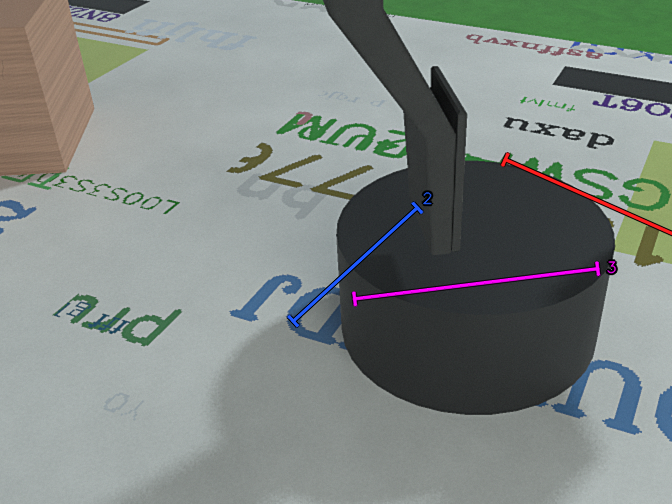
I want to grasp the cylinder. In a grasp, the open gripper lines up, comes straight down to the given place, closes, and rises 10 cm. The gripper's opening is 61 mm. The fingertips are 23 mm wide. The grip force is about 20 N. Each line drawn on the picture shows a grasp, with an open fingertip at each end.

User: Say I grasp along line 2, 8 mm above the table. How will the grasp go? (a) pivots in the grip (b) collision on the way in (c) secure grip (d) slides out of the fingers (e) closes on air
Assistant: d
